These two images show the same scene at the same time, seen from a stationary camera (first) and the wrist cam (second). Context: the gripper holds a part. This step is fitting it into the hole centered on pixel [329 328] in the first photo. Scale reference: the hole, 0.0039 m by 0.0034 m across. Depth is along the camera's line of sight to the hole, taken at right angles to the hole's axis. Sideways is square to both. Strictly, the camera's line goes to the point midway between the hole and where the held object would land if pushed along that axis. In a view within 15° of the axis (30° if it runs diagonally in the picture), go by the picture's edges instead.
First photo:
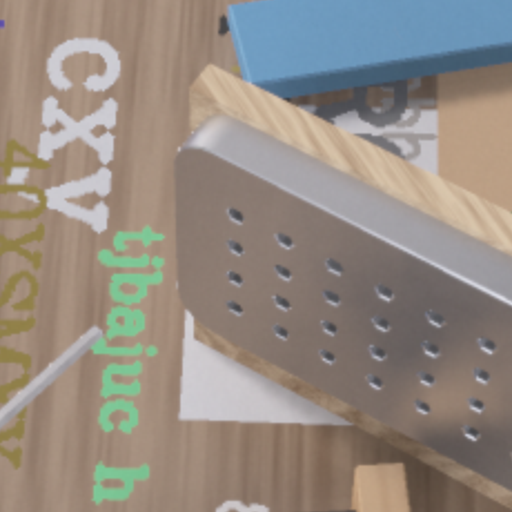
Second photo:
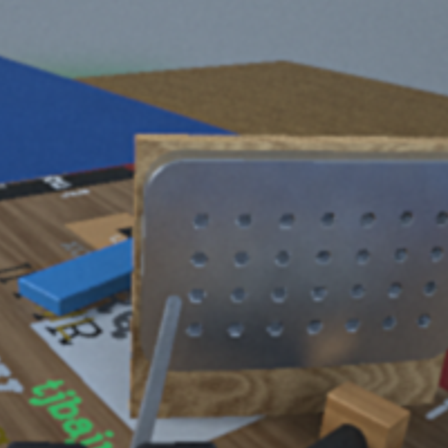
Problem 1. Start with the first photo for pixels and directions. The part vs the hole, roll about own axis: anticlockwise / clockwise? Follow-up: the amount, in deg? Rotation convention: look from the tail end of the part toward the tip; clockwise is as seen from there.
Hard to tell from this view: somewhere between 18° clockwise and 31° anticlockwise. I'd look again from closer, or from another side.
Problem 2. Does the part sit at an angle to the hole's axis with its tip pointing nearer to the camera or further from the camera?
nearer
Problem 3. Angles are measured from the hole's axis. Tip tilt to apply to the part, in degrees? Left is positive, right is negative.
+9°
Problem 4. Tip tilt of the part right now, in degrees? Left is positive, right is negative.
-9°
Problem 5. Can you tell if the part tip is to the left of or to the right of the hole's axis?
left
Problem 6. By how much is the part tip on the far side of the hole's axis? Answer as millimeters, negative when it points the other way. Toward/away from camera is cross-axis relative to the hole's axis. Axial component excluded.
-4.4
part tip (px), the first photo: (98, 330)
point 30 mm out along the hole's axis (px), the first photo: (248, 437)
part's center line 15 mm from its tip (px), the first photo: (42, 381)
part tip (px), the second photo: (174, 300)
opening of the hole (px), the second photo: (279, 294)
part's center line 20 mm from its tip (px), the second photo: (162, 353)
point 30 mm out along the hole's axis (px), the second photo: (306, 352)
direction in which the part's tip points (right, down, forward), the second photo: [0.19, -0.29, 0.94]
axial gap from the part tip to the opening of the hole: 33.6 mm
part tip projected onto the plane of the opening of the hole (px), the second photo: (163, 239)
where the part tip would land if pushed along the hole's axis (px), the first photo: (195, 210)
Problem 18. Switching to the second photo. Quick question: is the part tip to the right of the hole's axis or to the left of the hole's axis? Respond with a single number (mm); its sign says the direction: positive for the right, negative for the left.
-23.8
